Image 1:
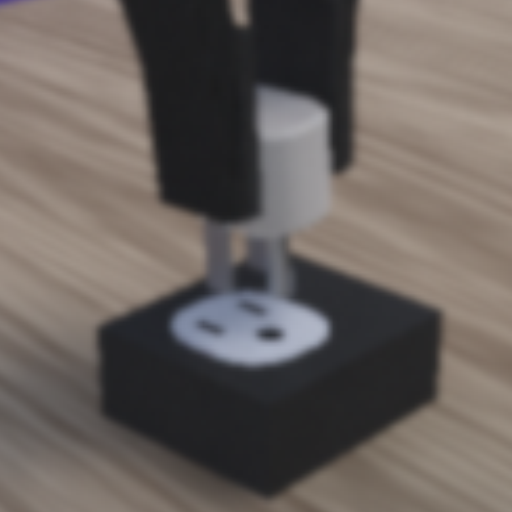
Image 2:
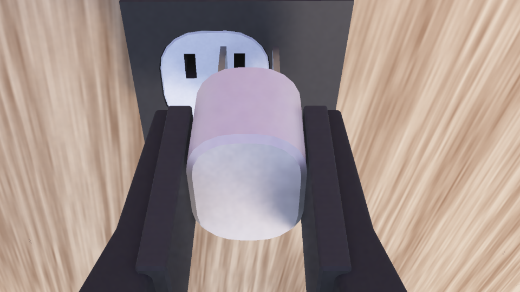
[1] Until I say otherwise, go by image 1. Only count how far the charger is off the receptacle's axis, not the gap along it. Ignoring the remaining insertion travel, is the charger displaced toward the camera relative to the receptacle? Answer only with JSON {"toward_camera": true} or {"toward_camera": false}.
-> {"toward_camera": false}
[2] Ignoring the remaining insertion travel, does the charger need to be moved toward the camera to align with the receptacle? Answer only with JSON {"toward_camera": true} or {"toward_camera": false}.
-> {"toward_camera": true}
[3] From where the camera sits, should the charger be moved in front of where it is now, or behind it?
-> in front
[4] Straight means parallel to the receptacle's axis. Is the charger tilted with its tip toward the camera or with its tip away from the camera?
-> It's tilted 2° with its tip away from the camera.
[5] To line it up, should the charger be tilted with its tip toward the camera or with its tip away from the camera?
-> Tilt it 2° with its tip toward the camera.
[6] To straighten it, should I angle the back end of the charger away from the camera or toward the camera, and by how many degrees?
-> Away from the camera, 2 degrees
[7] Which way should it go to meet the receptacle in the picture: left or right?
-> Left
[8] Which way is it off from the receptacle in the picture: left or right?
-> Right
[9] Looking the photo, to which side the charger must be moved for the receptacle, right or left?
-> Left
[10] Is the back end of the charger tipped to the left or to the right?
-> left
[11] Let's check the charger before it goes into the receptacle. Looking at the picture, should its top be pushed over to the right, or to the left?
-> Right
